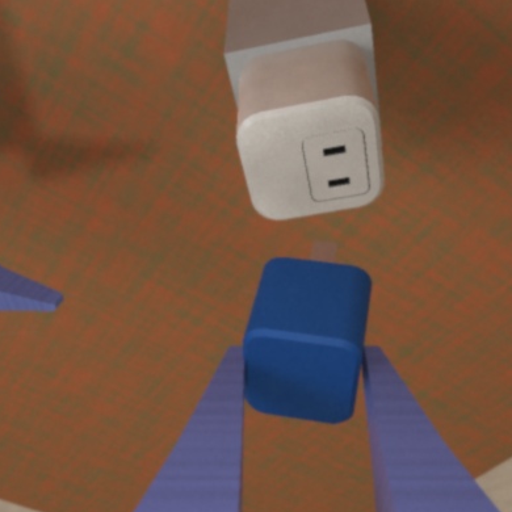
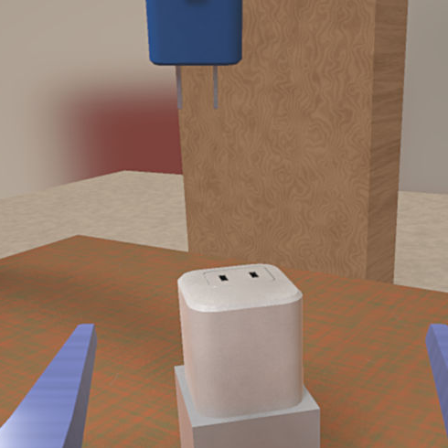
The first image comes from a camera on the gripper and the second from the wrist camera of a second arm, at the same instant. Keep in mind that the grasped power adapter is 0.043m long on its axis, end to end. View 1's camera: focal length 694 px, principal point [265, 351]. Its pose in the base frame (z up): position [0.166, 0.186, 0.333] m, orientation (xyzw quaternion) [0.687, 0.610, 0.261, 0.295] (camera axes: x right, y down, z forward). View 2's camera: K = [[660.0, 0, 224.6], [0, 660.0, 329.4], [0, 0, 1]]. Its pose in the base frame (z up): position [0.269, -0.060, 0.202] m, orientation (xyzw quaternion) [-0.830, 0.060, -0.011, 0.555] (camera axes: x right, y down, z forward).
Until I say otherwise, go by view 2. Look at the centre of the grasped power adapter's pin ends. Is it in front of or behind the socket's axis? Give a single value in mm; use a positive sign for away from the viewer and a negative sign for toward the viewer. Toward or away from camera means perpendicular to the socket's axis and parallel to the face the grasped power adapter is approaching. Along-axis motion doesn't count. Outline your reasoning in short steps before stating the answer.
View 2: tip at [198, 107], socket at [238, 276]
View 1: tip at [324, 261], socket at [336, 166]
Let g be the gap along the axis, d the offset away from view 2's camera, and s the offset to the right in view 2
s ≈ -12.1 mm
In view 2 it looks 60.7 mm out along the axis: 0.95 g + 0.31 d + 0.01 s = 60.7
In view 1 it looks -6.6 mm across the axis (right is positive): 0.99 d - 0.16 s = -6.6
Solving: g = 66.8 mm, d = -8.6 mm
=> -8.6
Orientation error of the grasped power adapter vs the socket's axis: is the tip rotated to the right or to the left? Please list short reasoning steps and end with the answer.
Tip at [198, 107]
30 mm back along its center line: [195, 14]
If it were straight, that would be at [192, 14]
The difference has a component of 3.5 px to the right
At about 2.98 px/mm, that's 3.5 / 2.98 = 1.2 mm
Its back end leans asin(1.2 / 30) = 2° that way, so its tip points to the left
=> Left
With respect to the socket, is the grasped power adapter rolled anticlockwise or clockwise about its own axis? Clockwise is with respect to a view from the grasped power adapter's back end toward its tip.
Clockwise
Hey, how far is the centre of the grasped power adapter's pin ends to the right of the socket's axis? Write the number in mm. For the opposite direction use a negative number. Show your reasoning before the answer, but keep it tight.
Tip at [198, 107], socket at [238, 276]
Gap along the axis ≈ 66.8 mm
Pushed straight in, it lands at [208, 284]
Its miss has a component of 30.0 px to the left
Scale that way ≈ 2.49 px/mm
Offset = 30.0 / 2.49 = 12.0 mm
=> -12.0
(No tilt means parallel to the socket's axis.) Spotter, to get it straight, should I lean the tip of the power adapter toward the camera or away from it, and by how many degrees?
Toward the camera, 11°
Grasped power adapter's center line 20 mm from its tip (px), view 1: [313, 313]
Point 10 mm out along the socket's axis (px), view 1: [338, 182]
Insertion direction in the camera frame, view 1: [0.00, -0.72, 0.69]
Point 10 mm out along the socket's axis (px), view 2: [237, 252]
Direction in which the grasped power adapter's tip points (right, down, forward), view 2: [0.01, 0.83, 0.55]
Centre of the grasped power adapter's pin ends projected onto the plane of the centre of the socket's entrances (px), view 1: [312, 135]
